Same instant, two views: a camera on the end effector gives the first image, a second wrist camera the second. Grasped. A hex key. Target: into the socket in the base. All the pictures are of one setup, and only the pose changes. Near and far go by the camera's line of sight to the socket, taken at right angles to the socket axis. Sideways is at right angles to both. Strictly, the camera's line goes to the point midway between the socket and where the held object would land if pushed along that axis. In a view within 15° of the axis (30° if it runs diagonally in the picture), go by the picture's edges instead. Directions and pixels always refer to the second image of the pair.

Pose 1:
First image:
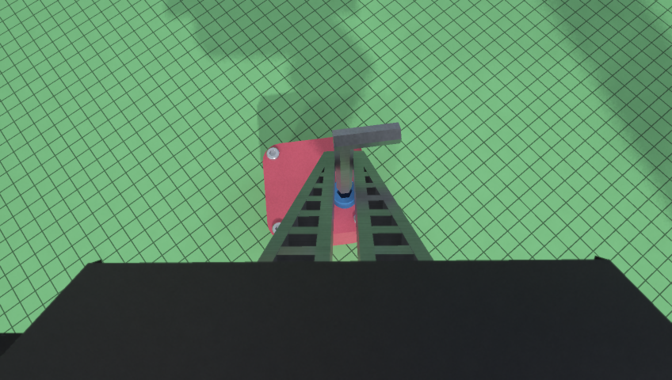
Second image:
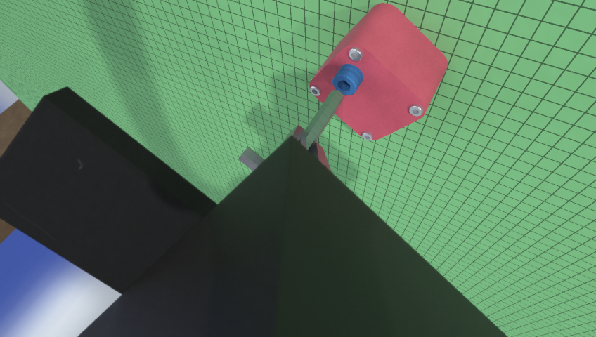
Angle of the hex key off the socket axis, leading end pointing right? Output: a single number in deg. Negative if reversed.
0
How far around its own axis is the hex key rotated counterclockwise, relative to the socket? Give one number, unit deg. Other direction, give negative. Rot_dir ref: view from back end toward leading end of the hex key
0
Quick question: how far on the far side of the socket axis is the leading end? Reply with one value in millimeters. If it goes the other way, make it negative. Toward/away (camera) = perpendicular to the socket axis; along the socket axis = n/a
0
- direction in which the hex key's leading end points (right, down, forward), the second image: [0.49, -0.75, 0.44]

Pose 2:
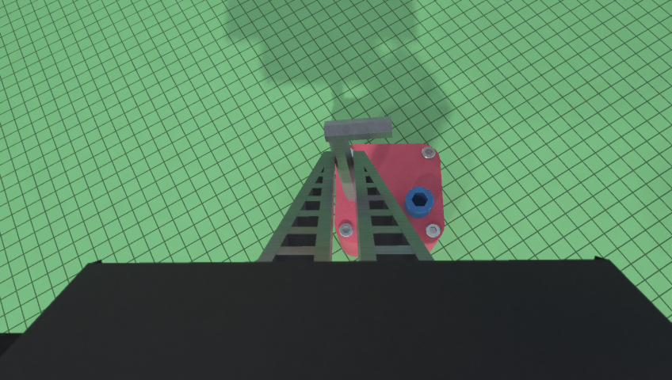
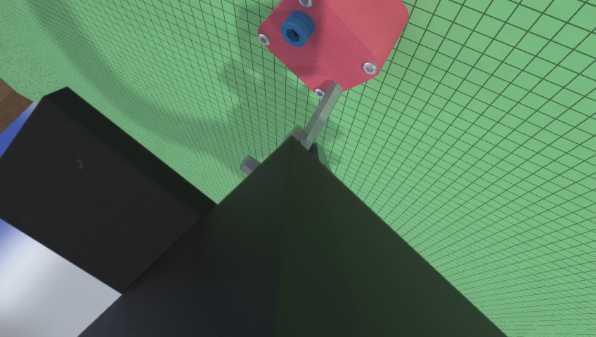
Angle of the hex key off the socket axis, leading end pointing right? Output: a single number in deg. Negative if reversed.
-3
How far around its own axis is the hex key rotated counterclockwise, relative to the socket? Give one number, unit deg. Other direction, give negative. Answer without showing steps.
+2
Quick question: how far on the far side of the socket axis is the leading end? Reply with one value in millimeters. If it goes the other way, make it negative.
+9
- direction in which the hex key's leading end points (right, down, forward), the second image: [0.47, -0.84, 0.28]

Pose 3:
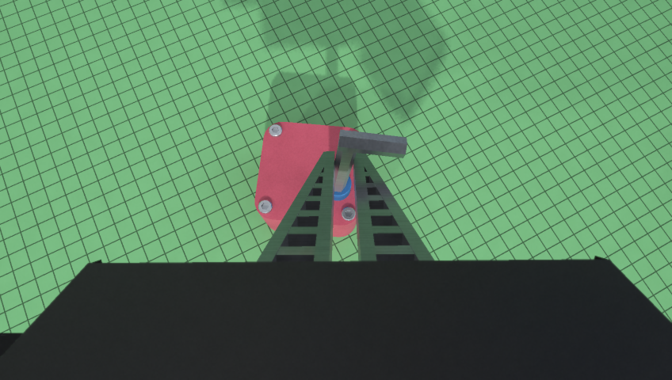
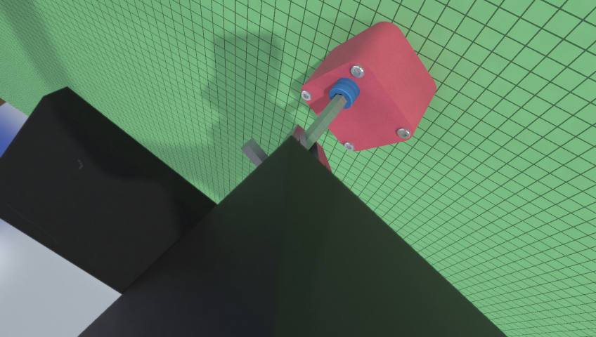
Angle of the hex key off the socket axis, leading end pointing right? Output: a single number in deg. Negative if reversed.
+3
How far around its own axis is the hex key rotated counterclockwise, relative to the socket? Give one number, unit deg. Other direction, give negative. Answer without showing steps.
-1
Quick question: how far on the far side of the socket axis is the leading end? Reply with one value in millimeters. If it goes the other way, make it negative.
-1
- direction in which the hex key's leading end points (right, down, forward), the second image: [0.54, -0.69, 0.49]

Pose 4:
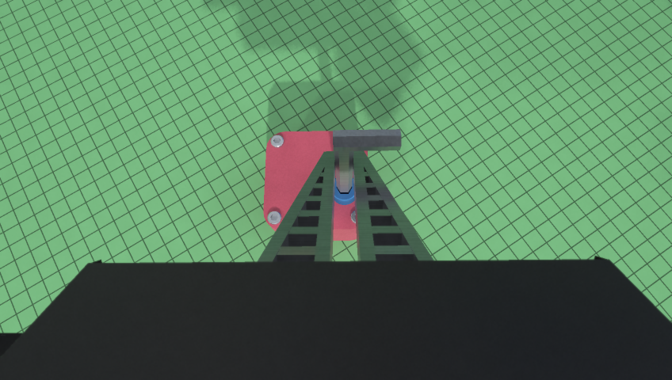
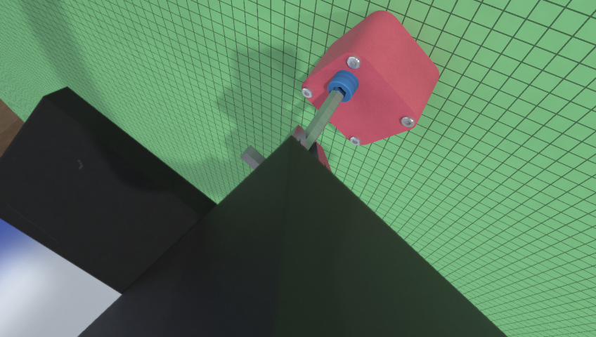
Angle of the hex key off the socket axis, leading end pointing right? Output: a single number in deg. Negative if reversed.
0
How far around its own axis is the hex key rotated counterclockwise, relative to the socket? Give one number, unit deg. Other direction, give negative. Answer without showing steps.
0
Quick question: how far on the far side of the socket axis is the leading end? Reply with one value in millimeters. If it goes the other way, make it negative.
0
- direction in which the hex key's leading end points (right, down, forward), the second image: [0.48, -0.75, 0.45]

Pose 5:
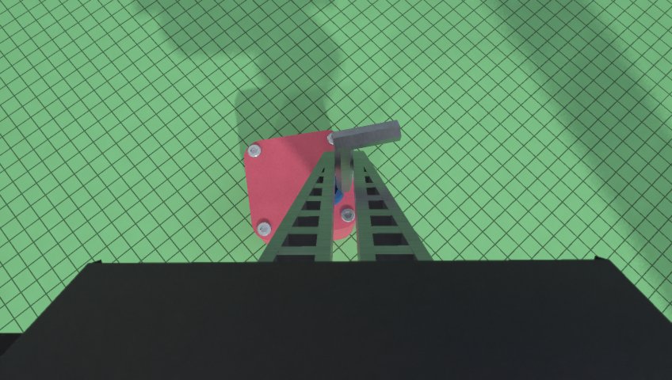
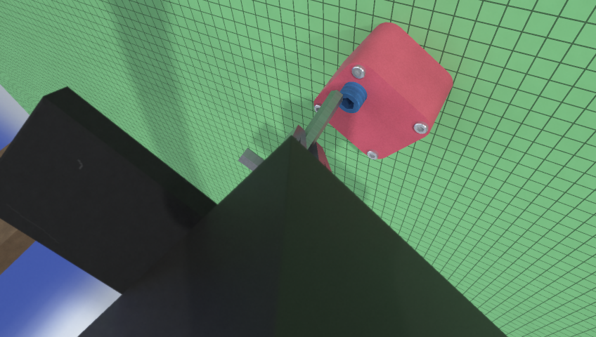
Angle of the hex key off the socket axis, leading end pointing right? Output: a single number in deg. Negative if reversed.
-2
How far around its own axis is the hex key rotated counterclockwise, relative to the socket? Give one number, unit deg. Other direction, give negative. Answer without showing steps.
+1
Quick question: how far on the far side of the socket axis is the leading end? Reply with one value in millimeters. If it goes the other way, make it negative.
-1
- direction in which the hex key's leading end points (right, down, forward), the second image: [0.48, -0.75, 0.45]
